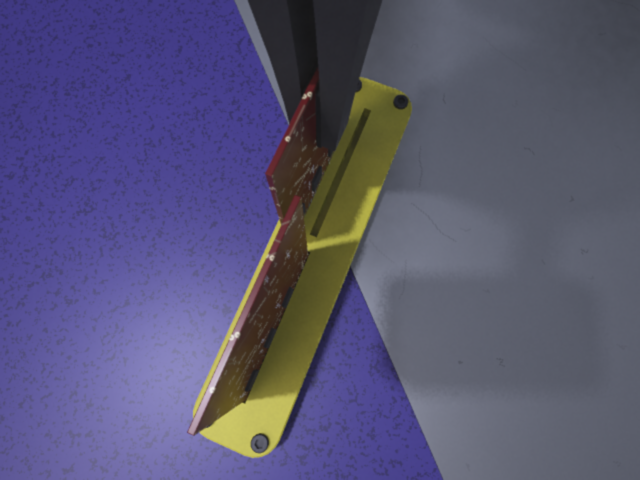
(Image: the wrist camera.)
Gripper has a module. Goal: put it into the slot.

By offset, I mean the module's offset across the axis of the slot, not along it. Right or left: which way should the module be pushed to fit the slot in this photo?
It should be pushed to the right.
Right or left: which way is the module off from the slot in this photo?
It's off to the left.
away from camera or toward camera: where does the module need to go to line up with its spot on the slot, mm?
away from camera, 5.1 mm
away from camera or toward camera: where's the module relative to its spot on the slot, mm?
toward camera, 5.1 mm
